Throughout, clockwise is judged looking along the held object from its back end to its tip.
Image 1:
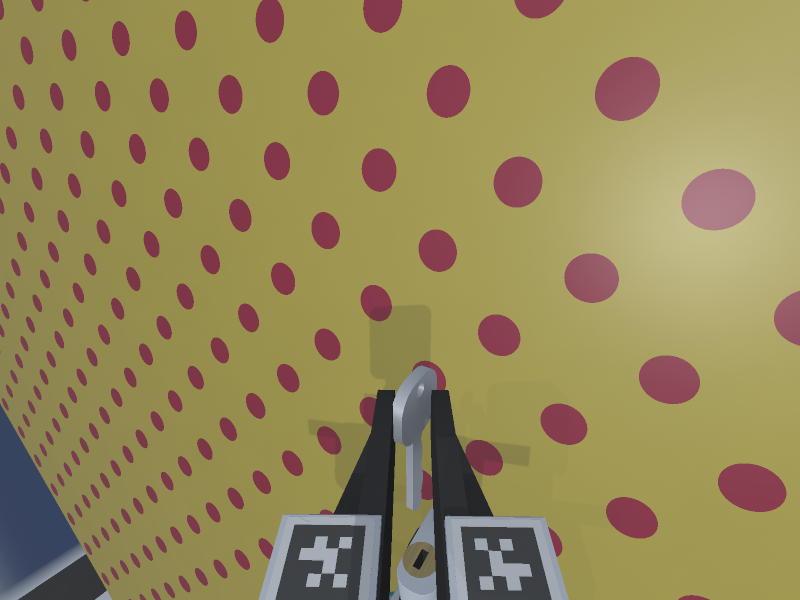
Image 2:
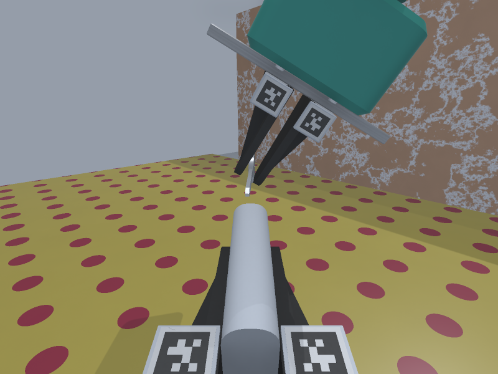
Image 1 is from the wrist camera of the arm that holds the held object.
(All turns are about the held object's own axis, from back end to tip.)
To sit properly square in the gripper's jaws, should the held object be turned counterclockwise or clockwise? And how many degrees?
Counterclockwise, 29 degrees
